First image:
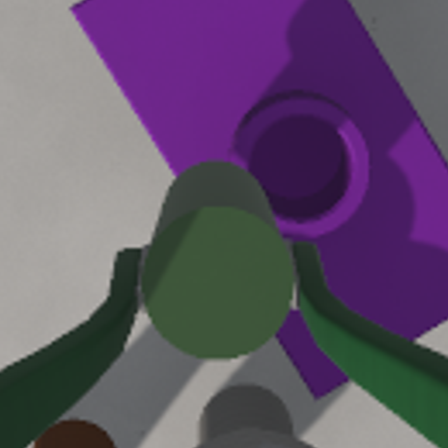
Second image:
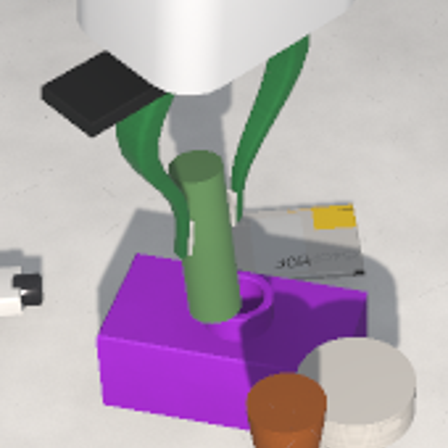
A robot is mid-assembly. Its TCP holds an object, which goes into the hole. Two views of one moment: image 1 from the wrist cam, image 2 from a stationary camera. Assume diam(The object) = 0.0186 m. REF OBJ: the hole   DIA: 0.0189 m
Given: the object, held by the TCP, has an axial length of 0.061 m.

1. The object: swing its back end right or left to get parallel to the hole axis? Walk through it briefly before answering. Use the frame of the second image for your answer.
Leading end at (215, 306)
50 mm back along its center line: (199, 193)
If it were straight, that would be at (209, 199)
The difference has a component of 10.1 px left
At about 2.99 px/mm, that's 10.1 / 2.99 = 3.4 mm
Its back end leans asin(3.4 / 50) = 4° that way, so its leading end points right
Answer: right
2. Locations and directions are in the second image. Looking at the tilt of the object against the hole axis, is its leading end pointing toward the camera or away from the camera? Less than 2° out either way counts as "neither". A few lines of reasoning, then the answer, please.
If it were straight, the object would be seen about 46° from end-on
It's seen about 50° from end-on
Its back end leans 50 - 46 = 4° away from the camera, so its leading end points toward the camera
Answer: toward
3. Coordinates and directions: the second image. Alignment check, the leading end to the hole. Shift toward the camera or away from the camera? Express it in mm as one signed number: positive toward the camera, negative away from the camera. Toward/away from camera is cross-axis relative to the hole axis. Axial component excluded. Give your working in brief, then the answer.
The second image: leading end at (215, 306), hole at (237, 294)
The first image: leading end at (215, 213), hole at (301, 168)
Let g be the gap along the axis, d the offset away from the second image's camera, and s the offset to the right in the second image
s ≈ -8.2 mm
In the second image it looks -3.6 mm out along the axis: 0.72 g + 0.7 d + 0.01 s = -3.6
In the first image it looks -16.9 mm across the axis (right is positive): 0.89 d + 0.46 s = -16.9
Solving: g = 9.5 mm, d = -14.8 mm
Answer: -14.8
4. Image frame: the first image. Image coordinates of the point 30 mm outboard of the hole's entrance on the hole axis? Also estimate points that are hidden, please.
(317, 206)
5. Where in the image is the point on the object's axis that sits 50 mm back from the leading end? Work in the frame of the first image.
(217, 265)
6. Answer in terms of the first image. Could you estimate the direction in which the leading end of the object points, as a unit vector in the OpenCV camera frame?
[-0.03, 0.05, 1.00]
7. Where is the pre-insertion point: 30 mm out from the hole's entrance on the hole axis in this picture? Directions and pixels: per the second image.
(235, 233)
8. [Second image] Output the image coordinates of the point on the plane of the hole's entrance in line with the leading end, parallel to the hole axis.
(216, 325)
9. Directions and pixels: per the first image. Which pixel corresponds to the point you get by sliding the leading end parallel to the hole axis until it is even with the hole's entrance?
(215, 201)
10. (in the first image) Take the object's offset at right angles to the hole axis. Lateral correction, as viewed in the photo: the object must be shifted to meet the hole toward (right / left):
Right
